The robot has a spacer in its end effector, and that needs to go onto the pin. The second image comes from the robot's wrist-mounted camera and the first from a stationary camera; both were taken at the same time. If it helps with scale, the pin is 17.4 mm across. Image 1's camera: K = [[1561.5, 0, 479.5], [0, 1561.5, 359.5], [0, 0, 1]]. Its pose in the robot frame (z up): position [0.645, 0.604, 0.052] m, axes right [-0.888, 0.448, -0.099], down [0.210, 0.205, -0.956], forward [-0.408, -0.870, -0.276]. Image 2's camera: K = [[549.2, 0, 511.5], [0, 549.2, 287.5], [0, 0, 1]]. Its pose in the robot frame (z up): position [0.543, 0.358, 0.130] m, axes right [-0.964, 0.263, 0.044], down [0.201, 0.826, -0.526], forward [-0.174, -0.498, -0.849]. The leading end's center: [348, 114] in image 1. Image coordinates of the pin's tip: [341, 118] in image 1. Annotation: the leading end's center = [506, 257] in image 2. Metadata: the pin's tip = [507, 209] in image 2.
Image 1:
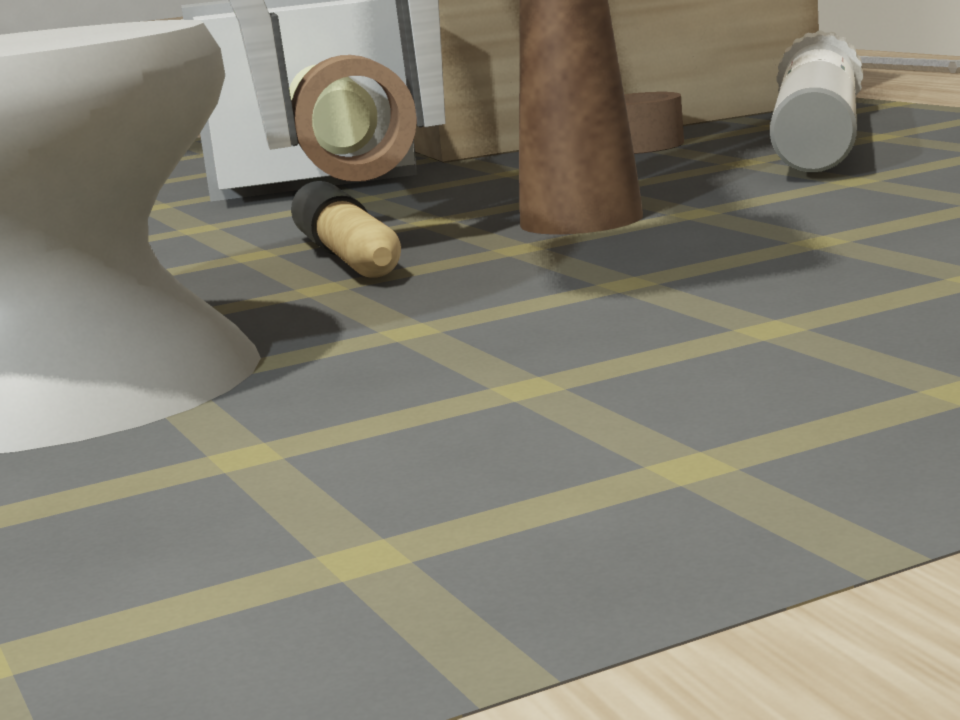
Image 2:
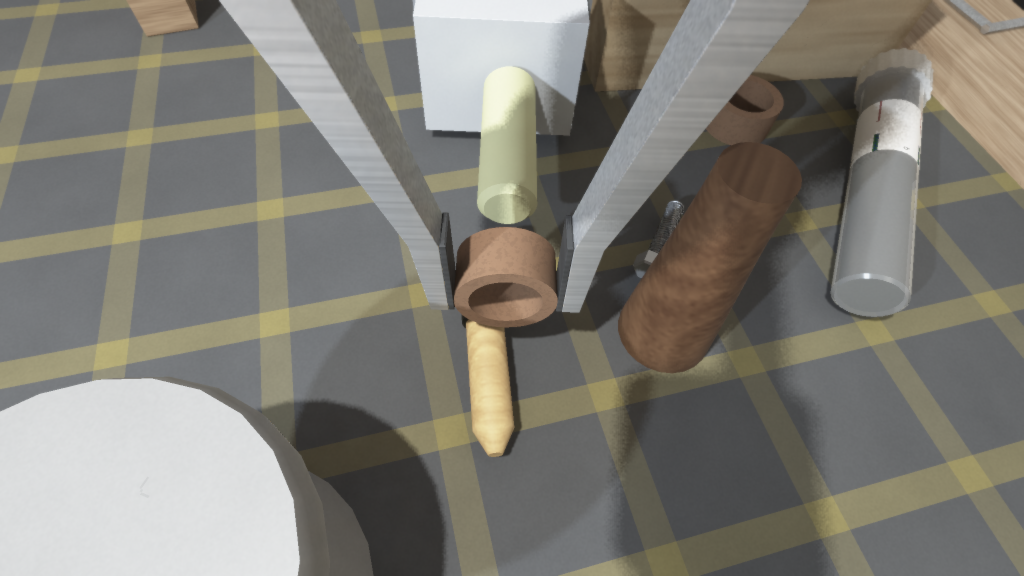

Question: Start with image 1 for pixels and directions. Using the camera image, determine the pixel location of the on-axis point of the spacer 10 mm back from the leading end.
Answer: [354, 118]
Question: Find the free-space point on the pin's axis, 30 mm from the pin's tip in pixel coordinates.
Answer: [356, 133]
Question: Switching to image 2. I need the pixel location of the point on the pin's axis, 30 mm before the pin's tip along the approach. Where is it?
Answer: [505, 299]
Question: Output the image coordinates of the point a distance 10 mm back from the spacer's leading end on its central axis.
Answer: [505, 289]
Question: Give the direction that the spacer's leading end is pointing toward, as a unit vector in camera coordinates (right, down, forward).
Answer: [0.00, -0.84, 0.54]
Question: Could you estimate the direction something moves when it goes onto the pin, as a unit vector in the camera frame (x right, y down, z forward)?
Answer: [0.01, -0.85, 0.53]
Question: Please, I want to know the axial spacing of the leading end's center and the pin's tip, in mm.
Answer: 18.8
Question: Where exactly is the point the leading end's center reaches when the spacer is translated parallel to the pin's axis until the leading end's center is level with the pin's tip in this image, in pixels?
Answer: [507, 202]
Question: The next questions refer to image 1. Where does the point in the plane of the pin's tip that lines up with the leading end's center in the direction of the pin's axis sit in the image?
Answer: [339, 105]
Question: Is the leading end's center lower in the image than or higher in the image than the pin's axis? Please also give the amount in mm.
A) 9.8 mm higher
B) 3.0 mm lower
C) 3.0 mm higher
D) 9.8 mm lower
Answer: C
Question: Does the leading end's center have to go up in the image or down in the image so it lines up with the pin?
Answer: Down
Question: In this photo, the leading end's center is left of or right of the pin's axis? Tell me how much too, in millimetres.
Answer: 0.4 mm left
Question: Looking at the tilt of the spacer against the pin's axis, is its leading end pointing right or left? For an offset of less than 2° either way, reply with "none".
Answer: none
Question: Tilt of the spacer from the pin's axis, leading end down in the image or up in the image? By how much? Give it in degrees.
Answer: 1° down
